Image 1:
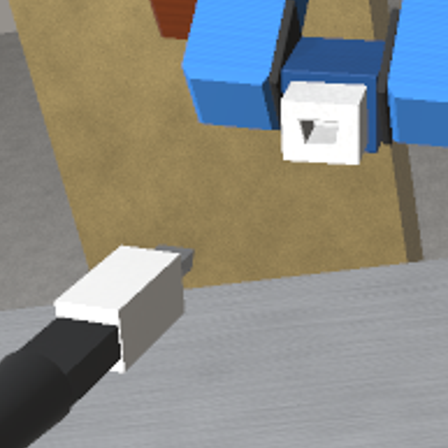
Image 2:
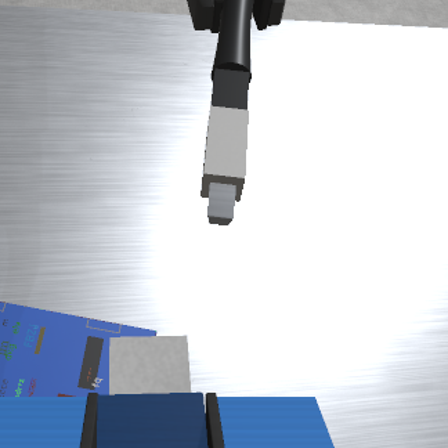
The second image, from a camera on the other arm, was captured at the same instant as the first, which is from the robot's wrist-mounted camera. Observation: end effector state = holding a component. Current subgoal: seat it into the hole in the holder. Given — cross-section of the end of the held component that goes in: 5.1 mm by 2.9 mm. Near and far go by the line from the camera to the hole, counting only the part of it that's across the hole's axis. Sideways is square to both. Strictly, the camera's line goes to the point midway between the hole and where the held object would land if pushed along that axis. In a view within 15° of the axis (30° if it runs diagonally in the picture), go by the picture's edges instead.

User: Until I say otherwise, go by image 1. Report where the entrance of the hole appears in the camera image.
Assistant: (320, 133)

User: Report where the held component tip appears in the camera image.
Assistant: (178, 256)

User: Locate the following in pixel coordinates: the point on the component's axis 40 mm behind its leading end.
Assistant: (29, 392)

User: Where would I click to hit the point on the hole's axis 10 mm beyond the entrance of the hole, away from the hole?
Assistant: (308, 158)

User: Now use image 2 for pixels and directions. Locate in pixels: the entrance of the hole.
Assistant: (148, 348)

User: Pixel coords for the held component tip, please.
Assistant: (219, 221)

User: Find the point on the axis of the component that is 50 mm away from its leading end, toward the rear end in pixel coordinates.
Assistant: (233, 44)

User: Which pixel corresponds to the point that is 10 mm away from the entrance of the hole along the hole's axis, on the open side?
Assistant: (146, 289)

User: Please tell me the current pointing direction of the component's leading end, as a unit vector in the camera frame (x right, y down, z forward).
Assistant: [-0.13, 0.80, -0.59]

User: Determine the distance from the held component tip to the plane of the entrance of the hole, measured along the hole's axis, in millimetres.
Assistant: 28.3 mm

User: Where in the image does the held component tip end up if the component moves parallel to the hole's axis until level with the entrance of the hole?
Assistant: (236, 365)

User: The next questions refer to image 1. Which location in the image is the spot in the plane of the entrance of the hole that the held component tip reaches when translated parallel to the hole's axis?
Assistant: (225, 176)

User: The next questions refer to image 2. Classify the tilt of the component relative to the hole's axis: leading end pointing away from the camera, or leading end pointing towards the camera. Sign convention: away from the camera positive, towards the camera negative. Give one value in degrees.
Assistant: 1

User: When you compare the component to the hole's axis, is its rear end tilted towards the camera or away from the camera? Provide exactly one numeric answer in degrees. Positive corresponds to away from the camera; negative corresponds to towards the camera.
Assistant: -1

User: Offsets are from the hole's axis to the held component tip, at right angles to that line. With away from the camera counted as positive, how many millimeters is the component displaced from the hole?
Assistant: 9.0 mm

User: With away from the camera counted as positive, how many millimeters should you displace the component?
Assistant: -9.0 mm

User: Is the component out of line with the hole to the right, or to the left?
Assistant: right

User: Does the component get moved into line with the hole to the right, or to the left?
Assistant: left

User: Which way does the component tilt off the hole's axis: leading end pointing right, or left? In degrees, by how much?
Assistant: left, 10°
